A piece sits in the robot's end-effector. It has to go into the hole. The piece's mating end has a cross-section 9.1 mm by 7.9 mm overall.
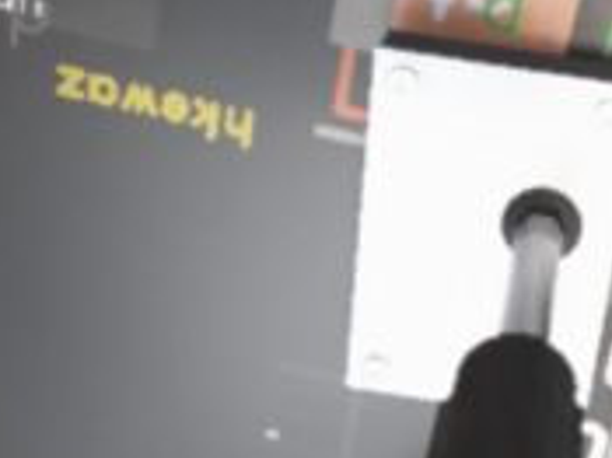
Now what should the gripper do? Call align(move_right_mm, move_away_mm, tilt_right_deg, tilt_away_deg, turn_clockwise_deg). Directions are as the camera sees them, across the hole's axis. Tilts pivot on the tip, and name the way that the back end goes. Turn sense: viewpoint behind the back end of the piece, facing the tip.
align(0.0, -0.1, 0, 0, 0)
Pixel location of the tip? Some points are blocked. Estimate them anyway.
(540, 233)
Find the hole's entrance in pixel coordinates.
(541, 227)
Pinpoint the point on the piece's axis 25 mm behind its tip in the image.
(530, 294)
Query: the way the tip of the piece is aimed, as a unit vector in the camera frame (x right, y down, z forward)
[0.07, -0.45, 0.89]
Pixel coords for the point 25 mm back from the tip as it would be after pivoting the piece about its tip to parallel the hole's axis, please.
(530, 294)
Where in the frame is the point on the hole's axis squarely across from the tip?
(540, 233)
